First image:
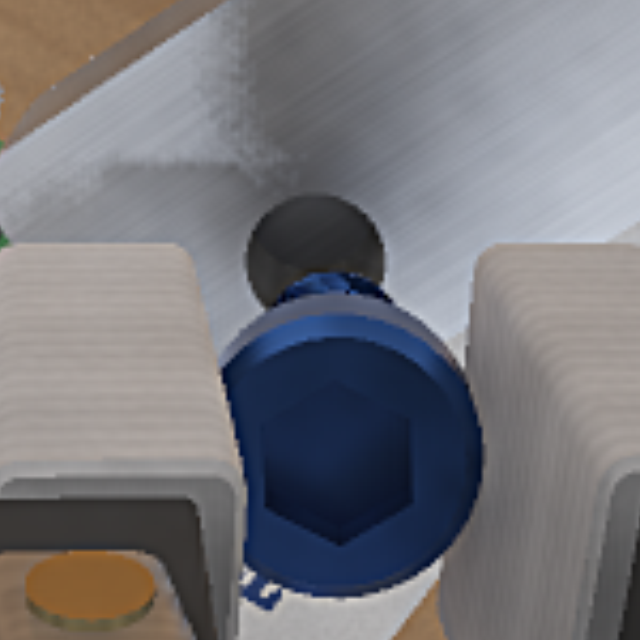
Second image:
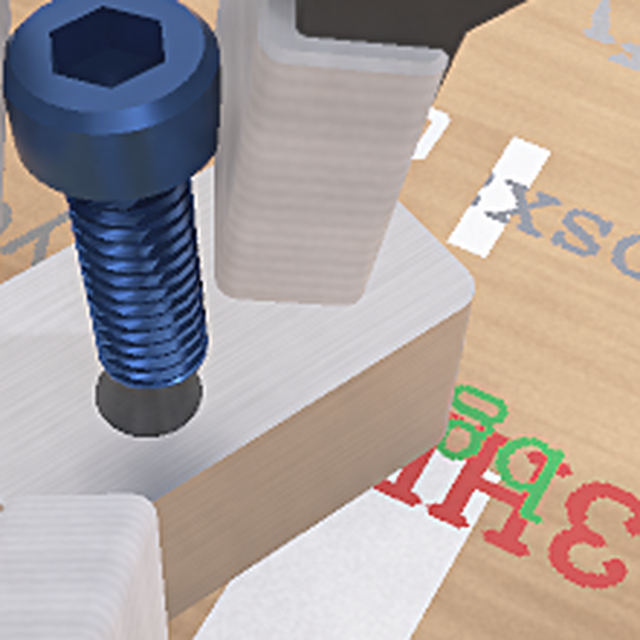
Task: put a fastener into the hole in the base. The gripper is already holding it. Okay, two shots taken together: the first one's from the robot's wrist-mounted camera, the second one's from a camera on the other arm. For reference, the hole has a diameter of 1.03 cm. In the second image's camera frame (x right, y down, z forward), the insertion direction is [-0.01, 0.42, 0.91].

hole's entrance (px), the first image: (315, 262)
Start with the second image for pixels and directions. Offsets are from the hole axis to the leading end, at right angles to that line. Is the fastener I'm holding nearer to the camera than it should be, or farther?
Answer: It's nearer than it should be.
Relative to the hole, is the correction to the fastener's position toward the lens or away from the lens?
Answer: Away from the lens
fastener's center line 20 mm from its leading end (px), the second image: (125, 167)
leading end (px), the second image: (153, 350)
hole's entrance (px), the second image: (148, 392)
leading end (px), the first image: (335, 340)
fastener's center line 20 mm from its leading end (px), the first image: (336, 414)
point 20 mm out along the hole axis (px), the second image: (129, 249)
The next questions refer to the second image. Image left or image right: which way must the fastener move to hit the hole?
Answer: Image left
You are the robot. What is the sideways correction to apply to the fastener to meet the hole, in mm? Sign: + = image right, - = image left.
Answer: -1 mm
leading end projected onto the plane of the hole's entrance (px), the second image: (161, 415)
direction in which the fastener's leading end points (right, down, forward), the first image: [0.23, -0.27, 0.93]
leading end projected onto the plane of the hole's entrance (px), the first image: (331, 298)
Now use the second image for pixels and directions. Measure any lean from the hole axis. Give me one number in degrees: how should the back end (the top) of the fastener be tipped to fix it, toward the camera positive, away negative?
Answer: +6°
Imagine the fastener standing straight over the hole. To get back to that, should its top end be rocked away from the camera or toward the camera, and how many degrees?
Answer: Toward the camera, 6 degrees.
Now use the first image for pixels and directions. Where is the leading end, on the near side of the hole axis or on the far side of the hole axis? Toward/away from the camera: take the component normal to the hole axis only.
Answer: far side
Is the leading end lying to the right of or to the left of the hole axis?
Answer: right
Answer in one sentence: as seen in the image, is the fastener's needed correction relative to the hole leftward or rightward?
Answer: Its needed correction is leftward.
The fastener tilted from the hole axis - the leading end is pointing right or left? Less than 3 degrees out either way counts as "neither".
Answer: neither
